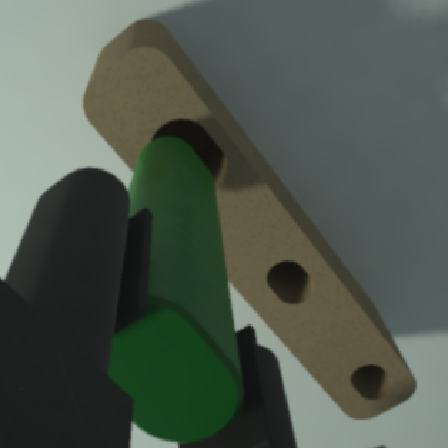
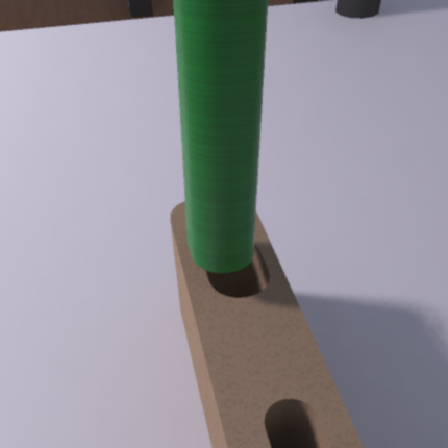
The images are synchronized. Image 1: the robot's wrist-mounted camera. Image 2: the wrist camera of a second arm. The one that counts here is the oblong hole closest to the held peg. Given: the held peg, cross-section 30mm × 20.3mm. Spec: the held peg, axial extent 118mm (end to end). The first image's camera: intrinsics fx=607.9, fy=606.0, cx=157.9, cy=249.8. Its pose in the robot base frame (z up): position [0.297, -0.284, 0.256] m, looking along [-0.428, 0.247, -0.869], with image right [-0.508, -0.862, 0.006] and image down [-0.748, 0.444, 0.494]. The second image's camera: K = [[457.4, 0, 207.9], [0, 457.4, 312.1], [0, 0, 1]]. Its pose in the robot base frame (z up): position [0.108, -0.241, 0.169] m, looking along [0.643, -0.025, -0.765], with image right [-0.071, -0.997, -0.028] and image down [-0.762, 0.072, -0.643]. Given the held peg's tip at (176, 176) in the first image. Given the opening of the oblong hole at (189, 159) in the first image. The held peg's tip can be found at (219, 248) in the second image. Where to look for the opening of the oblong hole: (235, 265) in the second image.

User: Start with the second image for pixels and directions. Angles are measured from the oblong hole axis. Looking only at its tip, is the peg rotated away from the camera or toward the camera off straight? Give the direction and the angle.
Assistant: Toward the camera, 8°
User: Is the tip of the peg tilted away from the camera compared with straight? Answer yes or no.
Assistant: no
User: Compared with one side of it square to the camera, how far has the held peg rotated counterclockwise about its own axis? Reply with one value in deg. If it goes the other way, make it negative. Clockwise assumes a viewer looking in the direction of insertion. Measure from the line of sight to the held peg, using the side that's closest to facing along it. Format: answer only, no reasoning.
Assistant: 12
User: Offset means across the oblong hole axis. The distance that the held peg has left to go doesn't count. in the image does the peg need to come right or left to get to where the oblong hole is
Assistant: right
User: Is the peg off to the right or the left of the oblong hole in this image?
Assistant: The left
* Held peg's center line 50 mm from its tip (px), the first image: (172, 227)
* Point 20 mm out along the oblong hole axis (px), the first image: (192, 182)
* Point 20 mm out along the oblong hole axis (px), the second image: (236, 220)
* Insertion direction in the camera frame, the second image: [0.03, 0.64, 0.77]
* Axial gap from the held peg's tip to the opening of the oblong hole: 8.7 mm
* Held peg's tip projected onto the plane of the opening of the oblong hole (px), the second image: (219, 266)
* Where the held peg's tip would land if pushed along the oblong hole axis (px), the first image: (175, 167)
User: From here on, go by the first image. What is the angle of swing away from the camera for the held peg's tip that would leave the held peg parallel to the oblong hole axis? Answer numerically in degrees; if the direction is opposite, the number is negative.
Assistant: -7
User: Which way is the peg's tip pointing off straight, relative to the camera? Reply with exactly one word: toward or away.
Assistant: away
